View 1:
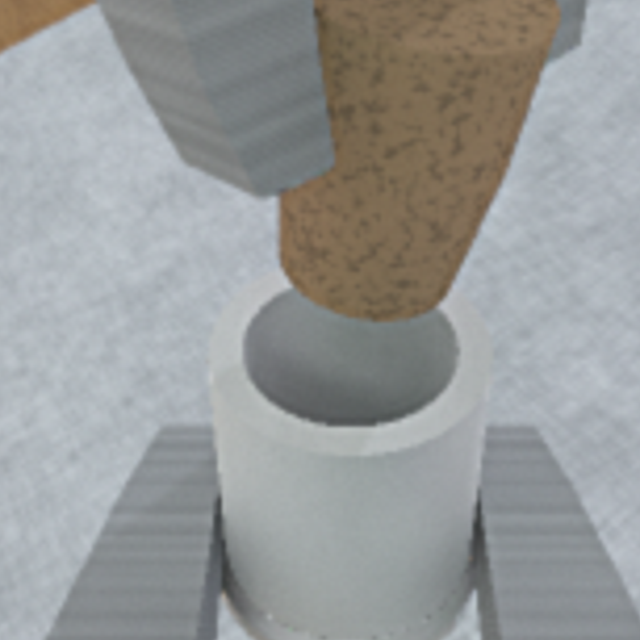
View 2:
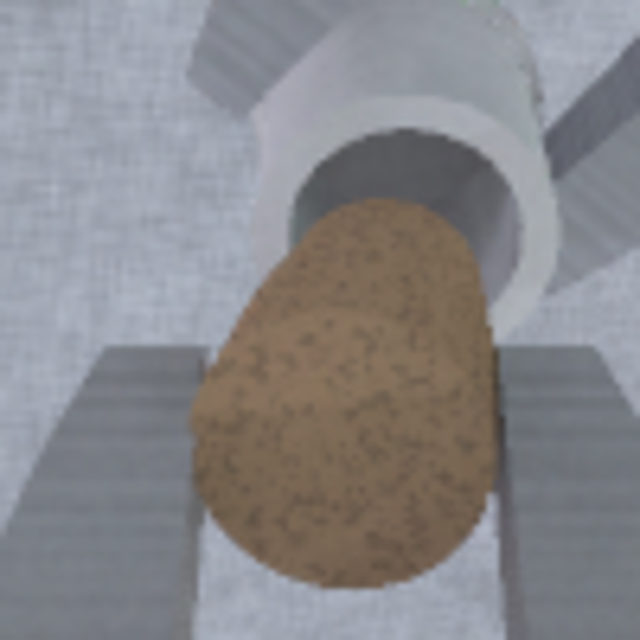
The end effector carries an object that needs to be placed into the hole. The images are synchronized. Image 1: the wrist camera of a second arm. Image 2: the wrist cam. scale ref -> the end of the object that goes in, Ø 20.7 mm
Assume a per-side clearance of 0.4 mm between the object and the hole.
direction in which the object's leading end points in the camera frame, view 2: [0.12, -0.28, 0.95]
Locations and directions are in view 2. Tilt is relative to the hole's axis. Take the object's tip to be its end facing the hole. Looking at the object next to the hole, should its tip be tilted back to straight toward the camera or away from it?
Its tip should be tilted back toward the camera.
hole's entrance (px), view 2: [405, 237]
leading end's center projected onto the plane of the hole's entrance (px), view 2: [384, 238]
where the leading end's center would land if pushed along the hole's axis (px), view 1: [364, 336]
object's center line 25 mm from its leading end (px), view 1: [417, 25]
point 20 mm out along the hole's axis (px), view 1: [352, 182]
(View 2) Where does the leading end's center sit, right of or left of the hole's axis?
left
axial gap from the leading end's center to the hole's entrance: 10 mm
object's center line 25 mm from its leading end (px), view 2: [346, 430]
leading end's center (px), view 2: [385, 289]
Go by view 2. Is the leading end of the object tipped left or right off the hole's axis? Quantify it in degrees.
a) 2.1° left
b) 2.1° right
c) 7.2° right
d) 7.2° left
c
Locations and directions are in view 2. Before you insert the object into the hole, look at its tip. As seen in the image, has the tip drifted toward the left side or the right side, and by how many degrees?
The right side, 7.2 degrees
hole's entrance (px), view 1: [350, 345]
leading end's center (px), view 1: [366, 262]
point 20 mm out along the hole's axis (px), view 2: [412, 350]
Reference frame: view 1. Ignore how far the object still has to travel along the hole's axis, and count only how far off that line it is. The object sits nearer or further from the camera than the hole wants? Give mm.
Further, 1 mm.
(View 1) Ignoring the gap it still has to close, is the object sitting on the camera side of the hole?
No
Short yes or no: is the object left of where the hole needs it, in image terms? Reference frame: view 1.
No
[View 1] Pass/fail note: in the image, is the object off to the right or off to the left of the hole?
Off to the right
